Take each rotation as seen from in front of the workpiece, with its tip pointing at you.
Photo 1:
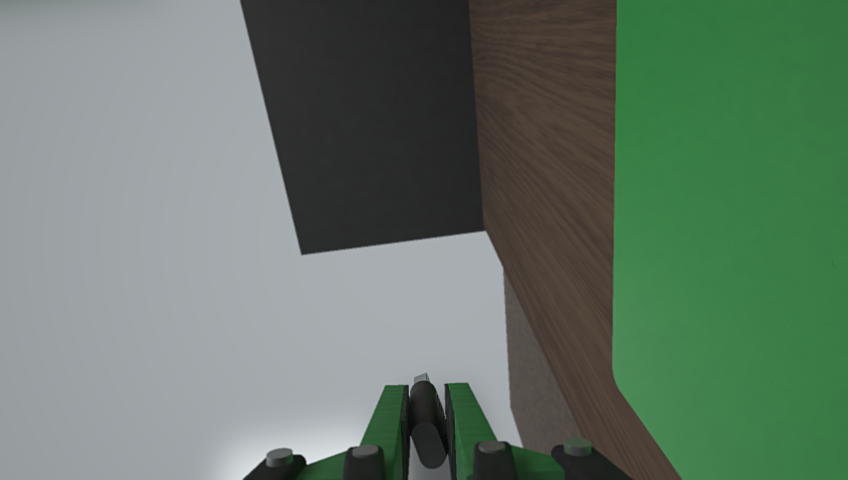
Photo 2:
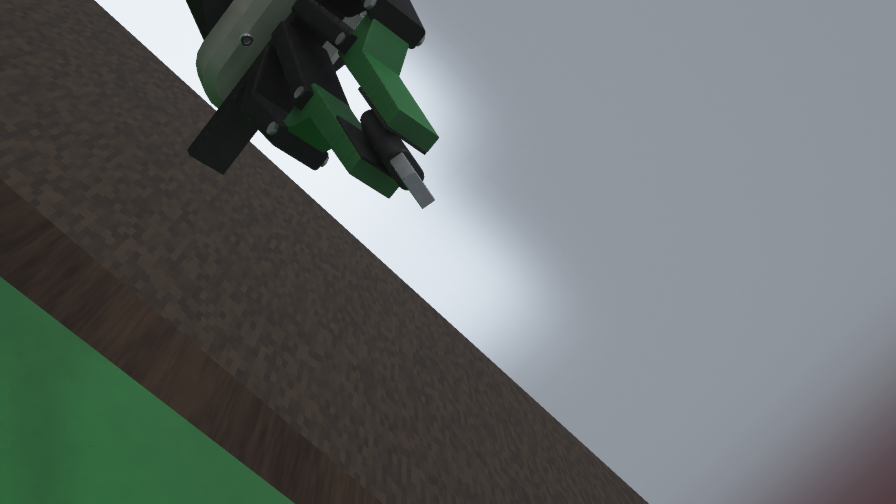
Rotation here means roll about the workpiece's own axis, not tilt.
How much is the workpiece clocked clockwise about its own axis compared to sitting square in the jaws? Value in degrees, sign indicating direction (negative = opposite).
18.5
